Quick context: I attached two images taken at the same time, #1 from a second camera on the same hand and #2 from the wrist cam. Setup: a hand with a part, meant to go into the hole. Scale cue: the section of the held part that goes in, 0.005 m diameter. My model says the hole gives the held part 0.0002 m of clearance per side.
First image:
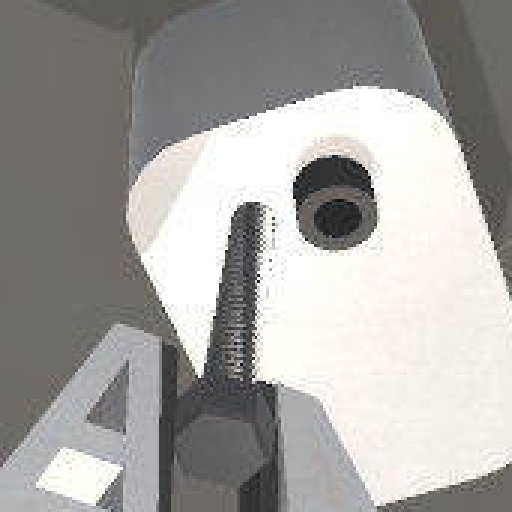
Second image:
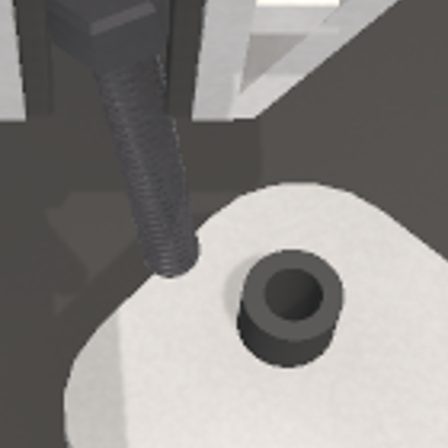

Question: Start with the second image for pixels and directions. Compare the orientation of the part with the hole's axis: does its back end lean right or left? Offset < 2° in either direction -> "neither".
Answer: left
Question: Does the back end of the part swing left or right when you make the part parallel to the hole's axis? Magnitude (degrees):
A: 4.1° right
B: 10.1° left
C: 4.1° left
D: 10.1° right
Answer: D
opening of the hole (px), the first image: [338, 218]
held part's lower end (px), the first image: [253, 220]
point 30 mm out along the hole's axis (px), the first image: [375, 429]
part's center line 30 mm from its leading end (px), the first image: [223, 418]
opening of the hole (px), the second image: [293, 294]
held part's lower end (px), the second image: [172, 254]
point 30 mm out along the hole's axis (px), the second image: [348, 85]
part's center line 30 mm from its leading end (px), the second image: [114, 13]
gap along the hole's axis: 6.7 mm
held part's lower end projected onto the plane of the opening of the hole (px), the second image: [169, 292]
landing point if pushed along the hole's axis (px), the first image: [250, 181]
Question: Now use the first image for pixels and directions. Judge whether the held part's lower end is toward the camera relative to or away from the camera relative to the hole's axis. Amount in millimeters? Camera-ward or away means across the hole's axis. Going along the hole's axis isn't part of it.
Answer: toward, 6.8 mm
